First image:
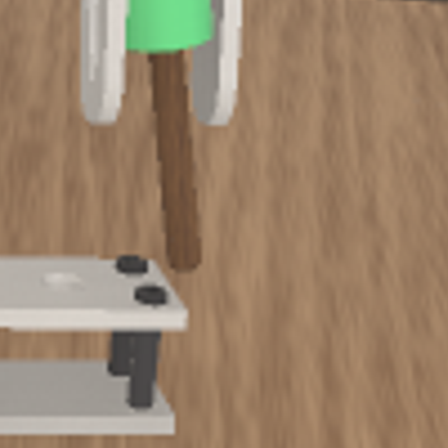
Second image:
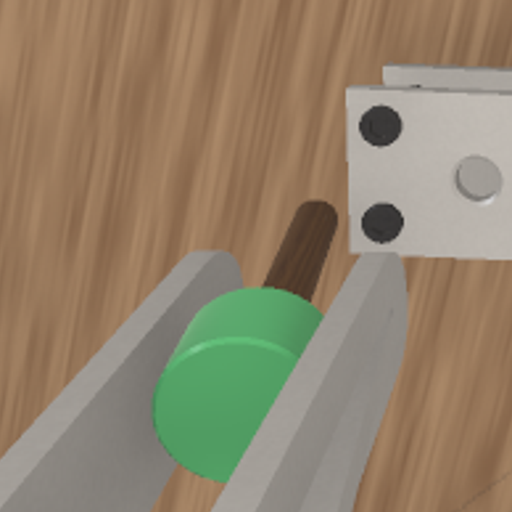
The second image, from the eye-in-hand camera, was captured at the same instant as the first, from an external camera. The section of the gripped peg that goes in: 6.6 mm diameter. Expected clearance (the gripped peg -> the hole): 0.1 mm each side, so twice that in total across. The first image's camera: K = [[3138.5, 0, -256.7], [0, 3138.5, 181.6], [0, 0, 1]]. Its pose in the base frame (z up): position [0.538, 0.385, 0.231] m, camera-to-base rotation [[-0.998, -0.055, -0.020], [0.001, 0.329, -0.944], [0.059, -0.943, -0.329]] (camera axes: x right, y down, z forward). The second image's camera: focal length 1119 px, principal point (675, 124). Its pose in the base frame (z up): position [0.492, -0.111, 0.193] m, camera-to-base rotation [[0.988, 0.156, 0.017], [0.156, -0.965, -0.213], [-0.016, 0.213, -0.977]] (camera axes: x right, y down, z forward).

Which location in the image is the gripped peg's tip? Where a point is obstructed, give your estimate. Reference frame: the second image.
(317, 217)
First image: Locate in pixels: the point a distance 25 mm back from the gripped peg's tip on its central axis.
(174, 141)
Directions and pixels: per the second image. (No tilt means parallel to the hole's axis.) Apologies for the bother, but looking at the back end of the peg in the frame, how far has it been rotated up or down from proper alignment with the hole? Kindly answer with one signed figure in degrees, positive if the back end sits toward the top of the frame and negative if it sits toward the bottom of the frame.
-5°
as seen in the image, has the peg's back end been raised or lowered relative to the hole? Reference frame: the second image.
it's been lowered.
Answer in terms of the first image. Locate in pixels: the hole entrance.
(64, 282)
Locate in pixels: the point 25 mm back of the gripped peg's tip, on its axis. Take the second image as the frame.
(290, 284)
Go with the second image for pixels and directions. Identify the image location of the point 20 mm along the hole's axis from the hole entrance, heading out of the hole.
(448, 219)
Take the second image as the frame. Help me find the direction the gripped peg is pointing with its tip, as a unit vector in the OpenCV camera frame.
[-0.16, -0.29, 0.94]
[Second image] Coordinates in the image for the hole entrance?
(476, 181)
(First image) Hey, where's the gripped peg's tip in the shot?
(185, 268)
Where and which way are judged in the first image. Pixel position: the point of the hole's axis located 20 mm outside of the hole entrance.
(74, 181)
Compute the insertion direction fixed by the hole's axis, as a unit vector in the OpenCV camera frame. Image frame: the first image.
[-0.06, 0.94, 0.33]
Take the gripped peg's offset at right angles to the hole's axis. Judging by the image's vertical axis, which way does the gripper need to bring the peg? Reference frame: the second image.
Up
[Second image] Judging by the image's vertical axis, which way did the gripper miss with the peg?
Down
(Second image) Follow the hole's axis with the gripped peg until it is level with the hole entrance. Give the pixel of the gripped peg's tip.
(318, 216)
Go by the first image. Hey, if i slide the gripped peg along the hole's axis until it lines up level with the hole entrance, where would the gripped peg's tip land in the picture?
(185, 270)
